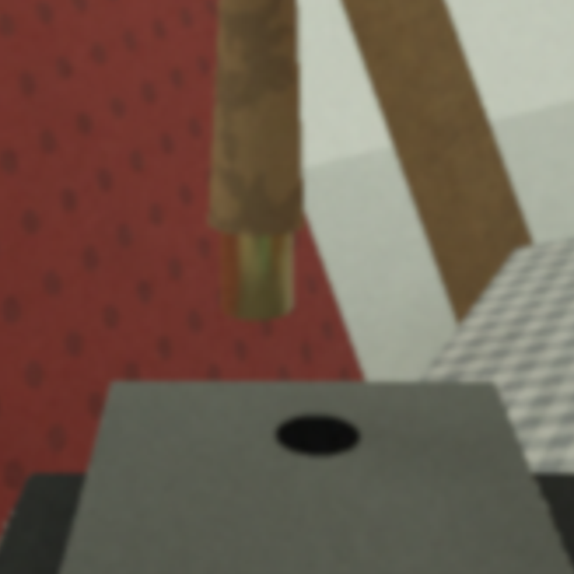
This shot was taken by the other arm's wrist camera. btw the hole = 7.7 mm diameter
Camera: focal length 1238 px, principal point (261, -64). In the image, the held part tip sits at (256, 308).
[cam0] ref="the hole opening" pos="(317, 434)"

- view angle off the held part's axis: 72°
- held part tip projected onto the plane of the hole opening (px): (256, 405)
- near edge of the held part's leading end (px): (255, 320)
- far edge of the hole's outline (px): (316, 414)
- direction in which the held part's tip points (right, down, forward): [-0.01, 1.00, 0.02]
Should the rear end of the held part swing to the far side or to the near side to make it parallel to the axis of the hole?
near side
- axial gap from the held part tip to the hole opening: 9.3 mm
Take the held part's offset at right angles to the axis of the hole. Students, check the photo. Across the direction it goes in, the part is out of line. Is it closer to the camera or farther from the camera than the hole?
Farther
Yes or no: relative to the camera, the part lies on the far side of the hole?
Yes
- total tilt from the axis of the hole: 4°
